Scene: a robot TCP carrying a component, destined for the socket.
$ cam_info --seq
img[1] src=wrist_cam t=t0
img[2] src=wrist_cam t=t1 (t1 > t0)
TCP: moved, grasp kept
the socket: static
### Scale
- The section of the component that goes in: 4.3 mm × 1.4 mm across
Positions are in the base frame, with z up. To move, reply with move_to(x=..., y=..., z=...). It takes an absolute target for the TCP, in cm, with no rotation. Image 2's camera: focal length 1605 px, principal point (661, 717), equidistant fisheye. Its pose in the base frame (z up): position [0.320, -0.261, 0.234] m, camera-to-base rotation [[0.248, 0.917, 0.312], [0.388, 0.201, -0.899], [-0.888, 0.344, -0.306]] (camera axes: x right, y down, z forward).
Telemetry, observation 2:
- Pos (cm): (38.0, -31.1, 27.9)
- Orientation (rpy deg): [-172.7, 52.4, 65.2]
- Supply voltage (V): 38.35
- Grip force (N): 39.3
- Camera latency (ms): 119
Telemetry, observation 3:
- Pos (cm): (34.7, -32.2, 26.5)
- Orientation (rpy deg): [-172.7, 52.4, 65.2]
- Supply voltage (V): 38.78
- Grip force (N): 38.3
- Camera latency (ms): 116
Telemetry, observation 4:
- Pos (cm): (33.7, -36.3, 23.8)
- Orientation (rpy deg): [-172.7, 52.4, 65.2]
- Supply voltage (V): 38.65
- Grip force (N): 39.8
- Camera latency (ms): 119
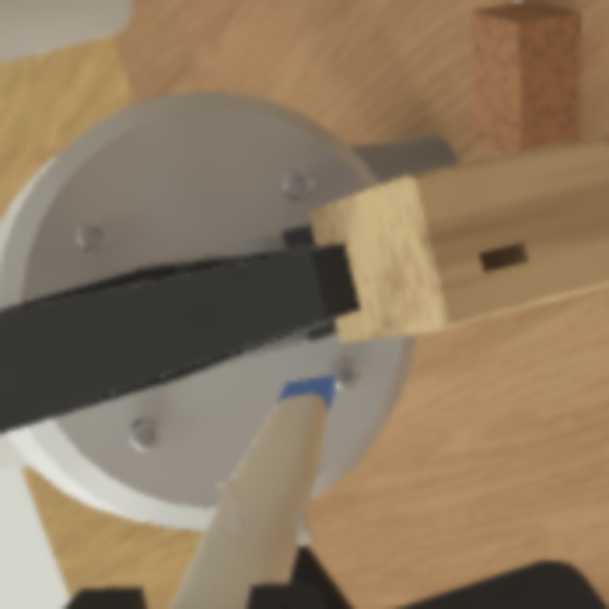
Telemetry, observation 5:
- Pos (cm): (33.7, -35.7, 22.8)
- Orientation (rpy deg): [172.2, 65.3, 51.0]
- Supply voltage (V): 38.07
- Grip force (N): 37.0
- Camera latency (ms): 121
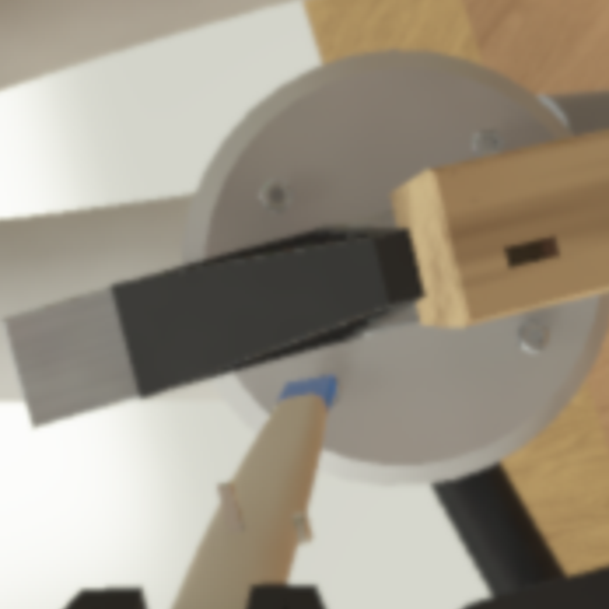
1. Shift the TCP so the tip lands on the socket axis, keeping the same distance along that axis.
move_to(x=33.1, y=-35.4, z=20.5)

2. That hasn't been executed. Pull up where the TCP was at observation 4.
(33.7, -36.3, 23.8)

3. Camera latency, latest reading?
121 ms

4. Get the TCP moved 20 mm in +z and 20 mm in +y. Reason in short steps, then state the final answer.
Now at (33.7, -35.7, 22.8)
Move by (0.0, 2.0, 2.0)
x: 33.7 + 0.0 = 33.7
y: -35.7 + 2.0 = -33.7
z: 22.8 + 2.0 = 24.8
Answer: move_to(x=33.7, y=-33.7, z=24.8)
